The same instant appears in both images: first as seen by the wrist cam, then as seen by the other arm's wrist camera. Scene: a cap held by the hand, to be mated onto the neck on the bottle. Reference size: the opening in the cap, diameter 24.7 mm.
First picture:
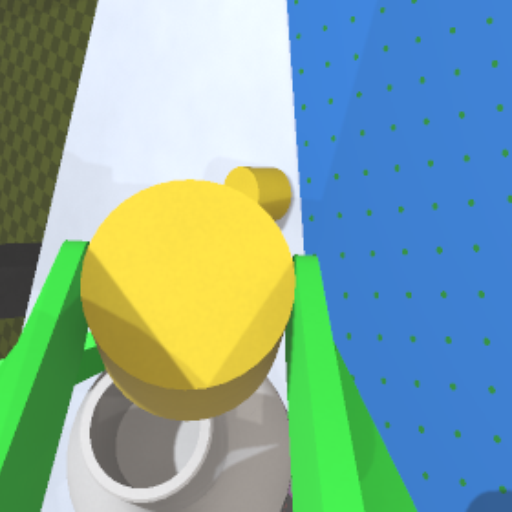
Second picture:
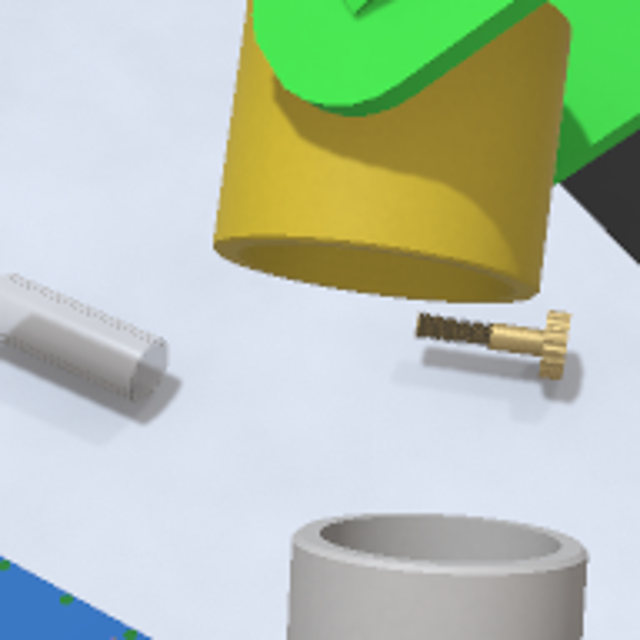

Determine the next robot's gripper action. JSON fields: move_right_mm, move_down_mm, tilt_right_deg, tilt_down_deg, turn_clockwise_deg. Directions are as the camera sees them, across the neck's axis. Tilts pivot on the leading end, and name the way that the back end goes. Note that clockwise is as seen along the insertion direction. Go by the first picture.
{"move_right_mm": -11.4, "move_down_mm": 11.6, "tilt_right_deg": -10, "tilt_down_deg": 0, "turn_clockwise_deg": 0}
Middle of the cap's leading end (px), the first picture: [189, 324]
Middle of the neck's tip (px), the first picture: [144, 426]
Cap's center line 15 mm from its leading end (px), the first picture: [188, 296]
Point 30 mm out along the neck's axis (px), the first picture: [96, 391]
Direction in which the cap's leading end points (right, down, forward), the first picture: [-0.04, 0.51, 0.86]
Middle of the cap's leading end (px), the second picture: [376, 274]
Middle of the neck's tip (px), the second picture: [441, 537]
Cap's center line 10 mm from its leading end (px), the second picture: [391, 163]
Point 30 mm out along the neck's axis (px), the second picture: [463, 160]
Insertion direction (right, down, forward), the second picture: [-0.06, 0.99, 0.08]
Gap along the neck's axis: 20 mm
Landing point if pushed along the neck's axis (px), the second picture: [364, 503]
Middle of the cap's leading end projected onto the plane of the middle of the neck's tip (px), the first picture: [211, 355]
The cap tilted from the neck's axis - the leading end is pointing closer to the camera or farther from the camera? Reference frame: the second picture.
Closer
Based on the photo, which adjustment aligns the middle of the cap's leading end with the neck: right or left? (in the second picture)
Right
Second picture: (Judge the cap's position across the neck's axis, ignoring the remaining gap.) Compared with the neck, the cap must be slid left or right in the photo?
Right
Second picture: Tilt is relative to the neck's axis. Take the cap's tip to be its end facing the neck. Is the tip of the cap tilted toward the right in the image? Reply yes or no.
no
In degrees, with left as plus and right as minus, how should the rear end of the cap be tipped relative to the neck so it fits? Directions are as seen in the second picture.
+4.1°
